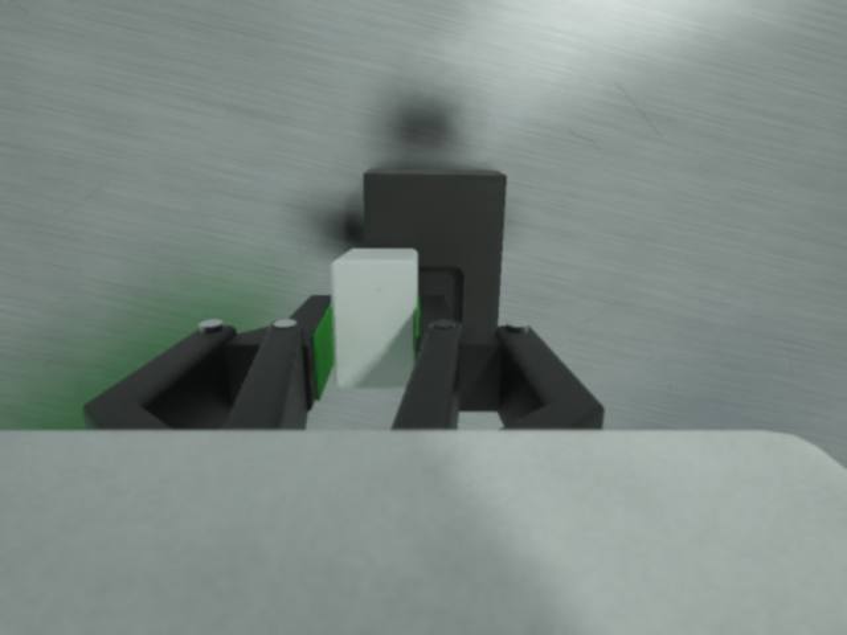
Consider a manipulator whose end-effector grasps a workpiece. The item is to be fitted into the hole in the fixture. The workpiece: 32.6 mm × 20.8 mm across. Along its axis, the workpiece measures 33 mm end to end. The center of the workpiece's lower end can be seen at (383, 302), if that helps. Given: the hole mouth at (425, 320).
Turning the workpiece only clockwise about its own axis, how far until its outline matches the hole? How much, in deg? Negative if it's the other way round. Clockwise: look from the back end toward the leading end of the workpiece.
1
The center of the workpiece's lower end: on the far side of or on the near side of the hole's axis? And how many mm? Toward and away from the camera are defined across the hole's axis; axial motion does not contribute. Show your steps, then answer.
Leading end at (383, 302), hole at (425, 320)
Gap along the axis ≈ 2.8 mm
Pushed straight in, it lands at (384, 299)
Its miss has a component of 16.4 px to the near side
Scale that way ≈ 3.07 px/mm
Offset = 16.4 / 3.07 = 5.3 mm
So: 5.3 mm to the near side
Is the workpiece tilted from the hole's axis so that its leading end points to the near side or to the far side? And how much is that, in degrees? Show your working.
If it were straight, the workpiece would be seen about 17° from end-on
It's seen about 11° from end-on
Its back end leans 17 - 11 = 6° to the near side, so its leading end points to the far side
So: 6° to the far side
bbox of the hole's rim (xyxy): [389, 265, 464, 371]
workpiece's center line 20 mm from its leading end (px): (378, 315)
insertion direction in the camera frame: [0.00, -0.32, 0.95]
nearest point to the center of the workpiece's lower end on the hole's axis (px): (425, 323)
